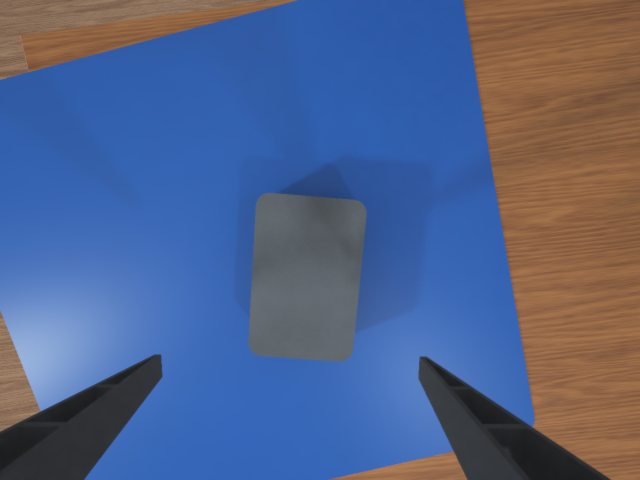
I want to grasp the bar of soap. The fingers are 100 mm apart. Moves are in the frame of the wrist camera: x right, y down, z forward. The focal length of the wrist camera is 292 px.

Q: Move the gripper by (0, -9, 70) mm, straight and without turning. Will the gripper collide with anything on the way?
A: No.

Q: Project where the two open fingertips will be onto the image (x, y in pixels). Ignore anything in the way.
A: (221, 303) and (380, 305)
